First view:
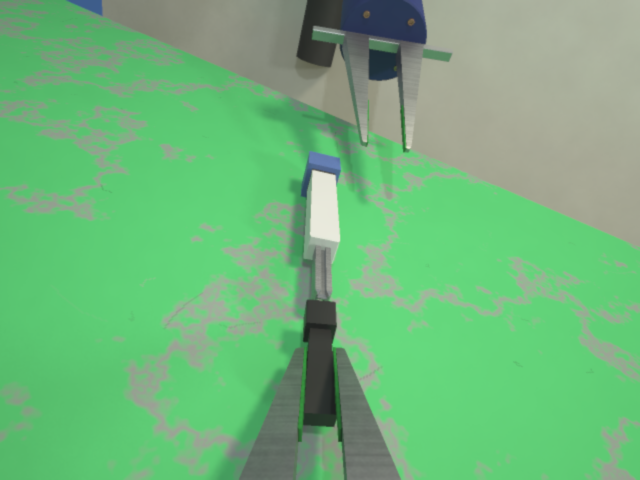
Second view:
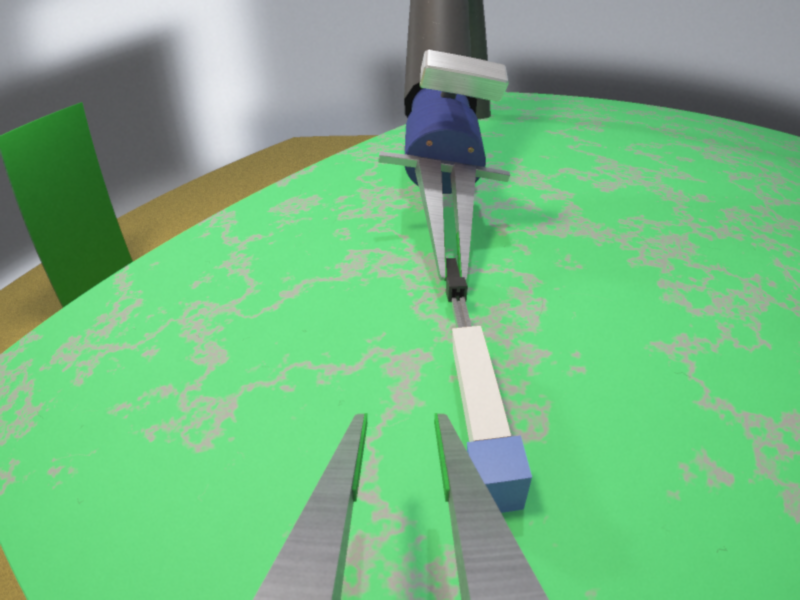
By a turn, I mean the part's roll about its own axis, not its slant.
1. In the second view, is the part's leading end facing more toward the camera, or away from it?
toward

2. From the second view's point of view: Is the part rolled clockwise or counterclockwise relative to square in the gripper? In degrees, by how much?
8 deg counterclockwise
